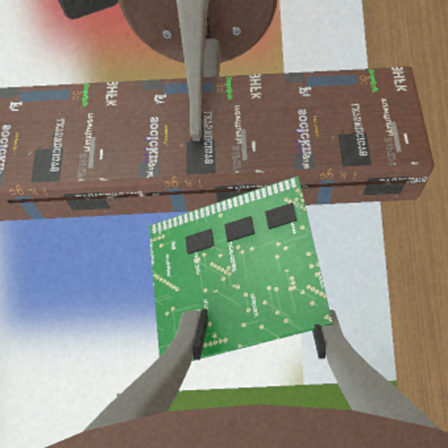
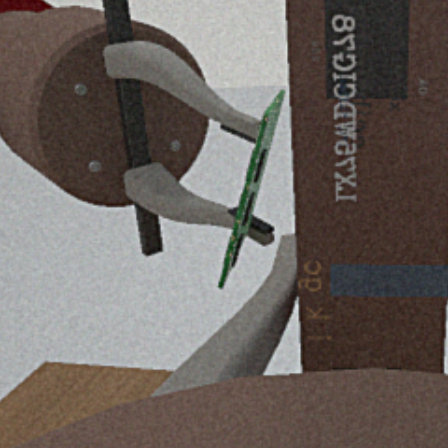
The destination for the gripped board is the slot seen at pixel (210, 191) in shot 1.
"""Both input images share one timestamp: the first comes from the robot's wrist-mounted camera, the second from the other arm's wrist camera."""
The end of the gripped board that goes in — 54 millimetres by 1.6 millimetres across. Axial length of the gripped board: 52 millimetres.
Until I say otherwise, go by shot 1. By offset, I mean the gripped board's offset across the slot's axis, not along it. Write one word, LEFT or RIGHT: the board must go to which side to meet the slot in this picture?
LEFT
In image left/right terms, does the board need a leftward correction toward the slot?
Yes
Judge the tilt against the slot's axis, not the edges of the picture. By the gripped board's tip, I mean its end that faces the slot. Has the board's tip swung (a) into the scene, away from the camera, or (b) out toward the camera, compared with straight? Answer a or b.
a
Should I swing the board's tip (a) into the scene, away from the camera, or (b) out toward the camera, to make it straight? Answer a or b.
b
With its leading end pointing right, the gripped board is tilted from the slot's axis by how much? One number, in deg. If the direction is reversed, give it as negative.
-6
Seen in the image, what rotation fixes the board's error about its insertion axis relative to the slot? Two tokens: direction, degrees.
clockwise 17
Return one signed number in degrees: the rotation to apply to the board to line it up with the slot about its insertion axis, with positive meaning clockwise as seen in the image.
17
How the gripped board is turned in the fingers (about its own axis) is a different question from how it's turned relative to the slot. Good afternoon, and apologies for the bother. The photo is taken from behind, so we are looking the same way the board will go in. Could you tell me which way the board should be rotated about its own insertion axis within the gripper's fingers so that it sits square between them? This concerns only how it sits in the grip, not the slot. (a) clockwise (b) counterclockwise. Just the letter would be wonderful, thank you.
a
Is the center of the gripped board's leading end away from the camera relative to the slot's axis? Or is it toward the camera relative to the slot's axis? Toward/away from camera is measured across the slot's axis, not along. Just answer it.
toward
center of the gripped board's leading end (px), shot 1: [221, 202]
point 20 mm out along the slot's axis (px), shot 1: [210, 232]
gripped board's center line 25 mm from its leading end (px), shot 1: [231, 266]
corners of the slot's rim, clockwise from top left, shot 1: [144, 192], [274, 186], [274, 189], [145, 196]
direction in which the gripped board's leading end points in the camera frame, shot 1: [-0.15, -0.90, 0.40]
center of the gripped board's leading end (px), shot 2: [242, 204]
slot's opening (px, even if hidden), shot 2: [357, 225]
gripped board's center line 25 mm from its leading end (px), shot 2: [253, 182]
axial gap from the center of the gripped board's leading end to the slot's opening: 29.3 mm
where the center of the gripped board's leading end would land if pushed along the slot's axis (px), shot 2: [221, 249]
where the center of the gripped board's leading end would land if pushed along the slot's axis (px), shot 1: [219, 133]
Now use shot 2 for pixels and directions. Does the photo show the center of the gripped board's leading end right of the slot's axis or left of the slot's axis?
left
